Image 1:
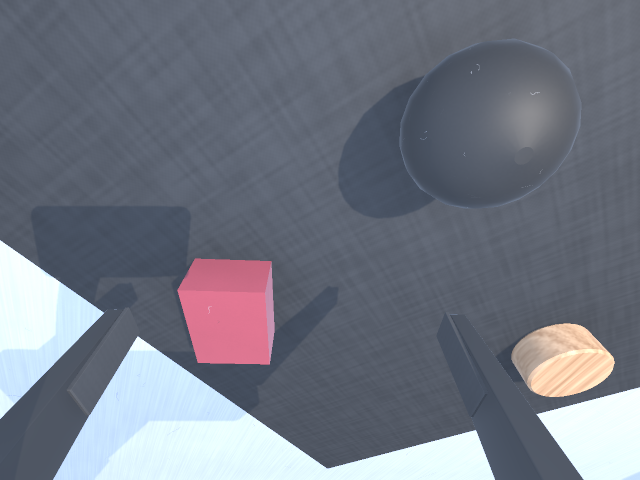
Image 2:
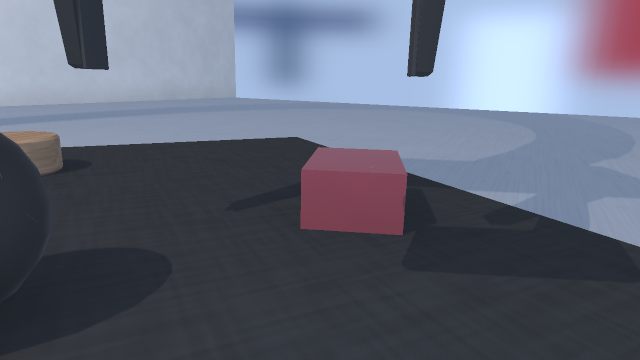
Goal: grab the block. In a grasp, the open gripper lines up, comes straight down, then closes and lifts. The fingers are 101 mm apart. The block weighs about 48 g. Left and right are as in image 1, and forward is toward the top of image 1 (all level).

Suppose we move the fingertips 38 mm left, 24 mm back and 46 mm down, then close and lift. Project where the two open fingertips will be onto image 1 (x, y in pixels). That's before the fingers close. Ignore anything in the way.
(120, 283) and (323, 286)

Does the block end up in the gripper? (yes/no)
yes

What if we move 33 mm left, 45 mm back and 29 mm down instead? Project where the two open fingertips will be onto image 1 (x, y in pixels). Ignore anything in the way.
(128, 336) and (334, 339)

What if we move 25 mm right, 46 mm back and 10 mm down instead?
(238, 373) and (464, 375)

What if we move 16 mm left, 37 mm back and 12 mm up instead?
(108, 418) and (386, 419)

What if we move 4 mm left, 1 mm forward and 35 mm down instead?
(166, 254) and (402, 259)
